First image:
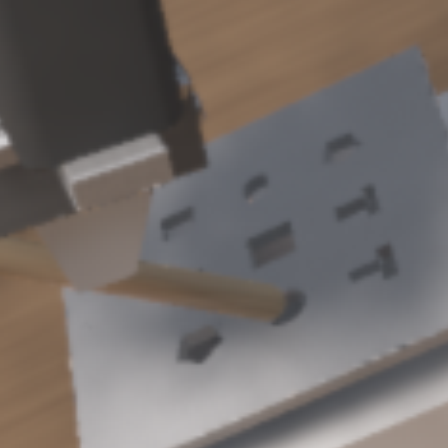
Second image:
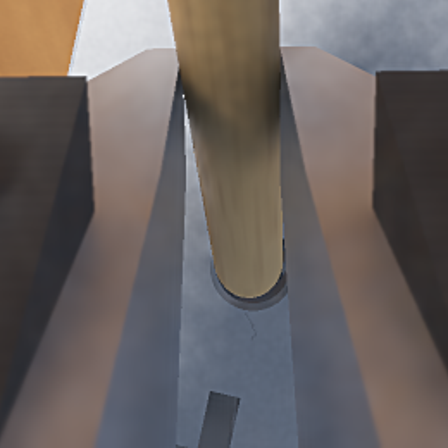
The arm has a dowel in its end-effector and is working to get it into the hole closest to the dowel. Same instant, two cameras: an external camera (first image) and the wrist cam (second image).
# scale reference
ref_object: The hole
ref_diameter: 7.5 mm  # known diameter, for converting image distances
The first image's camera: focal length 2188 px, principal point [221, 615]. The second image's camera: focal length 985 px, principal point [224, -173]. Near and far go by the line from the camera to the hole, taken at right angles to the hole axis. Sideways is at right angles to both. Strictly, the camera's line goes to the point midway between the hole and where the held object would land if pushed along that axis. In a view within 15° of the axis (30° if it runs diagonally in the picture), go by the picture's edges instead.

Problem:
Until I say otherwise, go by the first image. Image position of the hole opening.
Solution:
[284, 307]
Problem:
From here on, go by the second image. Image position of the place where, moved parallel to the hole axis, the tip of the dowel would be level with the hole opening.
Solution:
[249, 266]
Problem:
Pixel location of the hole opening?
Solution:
[252, 267]
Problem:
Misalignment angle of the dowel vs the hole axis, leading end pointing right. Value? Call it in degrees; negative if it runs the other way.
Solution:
1
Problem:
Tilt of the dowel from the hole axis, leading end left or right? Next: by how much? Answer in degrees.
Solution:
right, 1 degree
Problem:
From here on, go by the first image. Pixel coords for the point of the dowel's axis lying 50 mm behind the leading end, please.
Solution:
[31, 260]
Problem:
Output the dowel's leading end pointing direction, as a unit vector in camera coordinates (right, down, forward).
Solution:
[0.86, 0.08, 0.50]
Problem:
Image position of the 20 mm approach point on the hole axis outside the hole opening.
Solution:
[237, 230]
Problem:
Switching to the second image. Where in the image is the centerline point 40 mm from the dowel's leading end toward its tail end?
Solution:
[231, 85]
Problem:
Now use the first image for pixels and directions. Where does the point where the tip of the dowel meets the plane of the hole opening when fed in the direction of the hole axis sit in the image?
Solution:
[284, 308]
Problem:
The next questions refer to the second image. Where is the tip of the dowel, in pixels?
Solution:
[249, 270]
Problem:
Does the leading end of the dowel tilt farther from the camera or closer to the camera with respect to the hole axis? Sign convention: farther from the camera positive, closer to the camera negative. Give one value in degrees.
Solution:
40
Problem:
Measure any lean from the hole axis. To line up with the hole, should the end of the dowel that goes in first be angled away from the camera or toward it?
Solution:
toward
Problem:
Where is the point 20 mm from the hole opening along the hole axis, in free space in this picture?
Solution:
[254, 374]
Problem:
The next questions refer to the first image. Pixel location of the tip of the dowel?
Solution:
[282, 305]
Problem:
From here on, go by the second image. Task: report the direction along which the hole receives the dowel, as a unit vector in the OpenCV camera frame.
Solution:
[0.02, 0.02, 1.00]
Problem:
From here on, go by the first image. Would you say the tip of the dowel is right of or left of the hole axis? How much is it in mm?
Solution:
0 mm
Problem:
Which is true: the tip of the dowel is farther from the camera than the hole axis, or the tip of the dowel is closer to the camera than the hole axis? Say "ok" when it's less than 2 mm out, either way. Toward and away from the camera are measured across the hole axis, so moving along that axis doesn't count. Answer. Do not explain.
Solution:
ok
